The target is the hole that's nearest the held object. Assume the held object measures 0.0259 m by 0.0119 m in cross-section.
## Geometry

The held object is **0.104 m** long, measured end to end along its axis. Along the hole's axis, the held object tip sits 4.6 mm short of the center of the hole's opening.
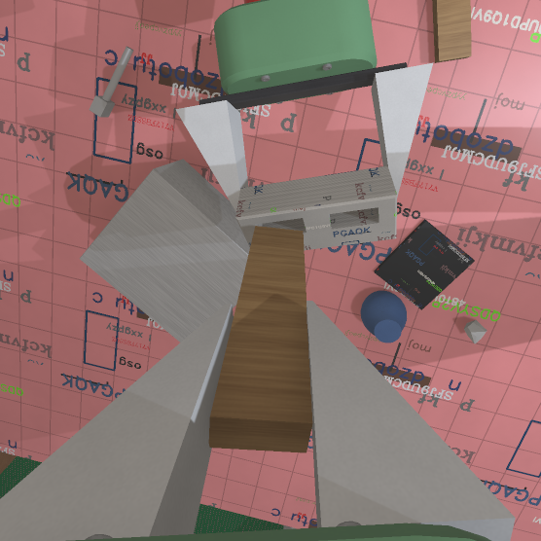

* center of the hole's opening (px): (281, 228)
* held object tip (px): (278, 238)
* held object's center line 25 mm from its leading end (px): (275, 263)
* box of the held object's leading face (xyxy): [253, 225, 303, 249]
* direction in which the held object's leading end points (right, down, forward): [-0.03, -0.38, 0.93]
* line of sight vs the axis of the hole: 49 degrees
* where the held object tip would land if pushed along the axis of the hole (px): (278, 231)
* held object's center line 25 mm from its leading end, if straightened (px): (276, 277)

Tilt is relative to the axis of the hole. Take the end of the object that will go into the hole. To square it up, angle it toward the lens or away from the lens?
Toward the lens

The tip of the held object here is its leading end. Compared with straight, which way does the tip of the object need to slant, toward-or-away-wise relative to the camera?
Toward the camera

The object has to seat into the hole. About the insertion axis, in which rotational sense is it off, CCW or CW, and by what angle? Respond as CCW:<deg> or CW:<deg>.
CW:18

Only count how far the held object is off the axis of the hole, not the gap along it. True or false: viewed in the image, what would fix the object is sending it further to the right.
True

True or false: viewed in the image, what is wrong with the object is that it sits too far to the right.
False

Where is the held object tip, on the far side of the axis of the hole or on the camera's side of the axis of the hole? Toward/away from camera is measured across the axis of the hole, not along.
far side

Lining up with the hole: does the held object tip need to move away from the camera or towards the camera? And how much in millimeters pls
2.5 mm towards

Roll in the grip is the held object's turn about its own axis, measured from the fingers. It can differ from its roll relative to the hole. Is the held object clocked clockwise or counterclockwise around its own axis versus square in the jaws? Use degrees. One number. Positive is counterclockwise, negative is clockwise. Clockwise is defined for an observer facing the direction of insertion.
-9
